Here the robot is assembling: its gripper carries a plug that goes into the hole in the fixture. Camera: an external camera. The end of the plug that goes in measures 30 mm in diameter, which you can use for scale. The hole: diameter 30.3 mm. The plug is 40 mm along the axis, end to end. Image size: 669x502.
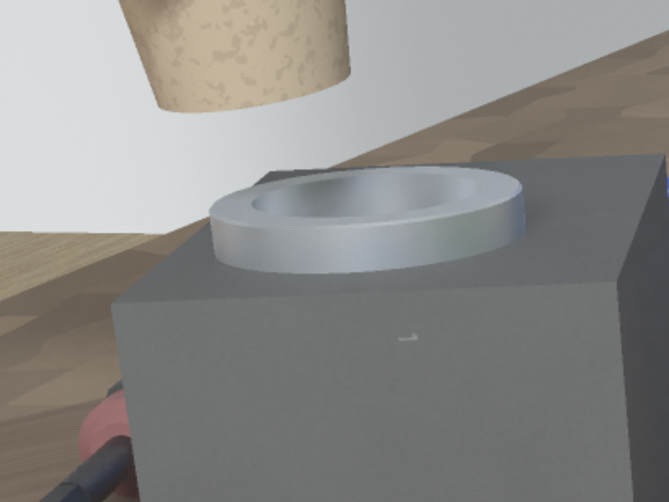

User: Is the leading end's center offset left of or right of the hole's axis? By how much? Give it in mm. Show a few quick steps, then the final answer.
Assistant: Leading end at (254, 88), hole at (366, 194)
Gap along the axis ≈ 15.4 mm
Pushed straight in, it lands at (269, 206)
Its miss has a component of 97.7 px left
Scale that way ≈ 7.66 px/mm
Offset = 97.7 / 7.66 = 12.8 mm
So: Left, 12.8 mm

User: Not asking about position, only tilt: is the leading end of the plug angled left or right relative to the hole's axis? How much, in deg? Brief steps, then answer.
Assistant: Leading end at (254, 88)
10 mm back along its center line: (237, 10)
If it were straight, that would be at (244, 9)
The difference has a component of 7.3 px left
At about 7.98 px/mm, that's 7.3 / 7.98 = 0.9 mm
Its rear end leans asin(0.9 / 10) = 5° that way, so its leading end points right
So: Right, 5°

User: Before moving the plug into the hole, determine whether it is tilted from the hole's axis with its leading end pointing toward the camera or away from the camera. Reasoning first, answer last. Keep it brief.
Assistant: If it were straight, the plug would be seen about 82° from end-on
It's seen about 80° from end-on
Its rear end leans 82 - 80 = 2° toward the camera, so its leading end points away from the camera
So: Away

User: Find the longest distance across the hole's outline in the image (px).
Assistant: 229 px

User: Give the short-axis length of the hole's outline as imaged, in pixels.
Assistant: 40 px

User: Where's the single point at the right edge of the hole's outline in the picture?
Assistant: (479, 185)

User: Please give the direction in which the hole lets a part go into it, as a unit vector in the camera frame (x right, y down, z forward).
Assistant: [0.05, 0.93, 0.35]

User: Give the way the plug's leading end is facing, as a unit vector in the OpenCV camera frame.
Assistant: [0.12, 0.90, 0.41]

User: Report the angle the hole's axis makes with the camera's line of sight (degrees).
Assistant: 80°

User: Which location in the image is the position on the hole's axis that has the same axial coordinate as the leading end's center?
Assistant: (353, 78)
